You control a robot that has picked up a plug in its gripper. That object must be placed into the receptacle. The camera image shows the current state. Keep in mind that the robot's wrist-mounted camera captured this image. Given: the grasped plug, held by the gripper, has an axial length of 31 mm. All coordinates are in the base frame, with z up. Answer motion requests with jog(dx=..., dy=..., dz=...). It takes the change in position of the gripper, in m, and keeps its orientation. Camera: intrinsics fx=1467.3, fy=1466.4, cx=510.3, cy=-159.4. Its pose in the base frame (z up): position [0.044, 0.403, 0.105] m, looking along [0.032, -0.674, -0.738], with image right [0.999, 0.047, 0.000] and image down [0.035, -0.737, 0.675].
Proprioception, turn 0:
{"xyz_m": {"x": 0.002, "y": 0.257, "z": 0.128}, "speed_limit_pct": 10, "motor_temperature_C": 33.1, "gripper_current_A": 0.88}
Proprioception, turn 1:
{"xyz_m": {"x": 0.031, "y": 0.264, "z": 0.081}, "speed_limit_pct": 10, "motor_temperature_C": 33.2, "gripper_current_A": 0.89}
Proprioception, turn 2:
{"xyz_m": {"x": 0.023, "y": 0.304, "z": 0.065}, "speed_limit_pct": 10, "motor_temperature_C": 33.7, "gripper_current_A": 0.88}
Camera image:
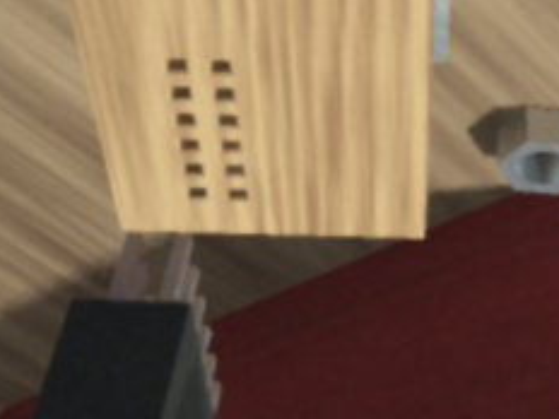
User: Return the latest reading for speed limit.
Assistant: 10%

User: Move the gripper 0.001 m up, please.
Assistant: jog(dx=0.000, dy=0.000, dz=0.001)

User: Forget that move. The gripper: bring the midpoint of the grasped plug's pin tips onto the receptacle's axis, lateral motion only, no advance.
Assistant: jog(dx=0.000, dy=-0.001, dz=0.000)

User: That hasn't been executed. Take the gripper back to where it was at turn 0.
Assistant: jog(dx=-0.021, dy=-0.047, dz=0.063)
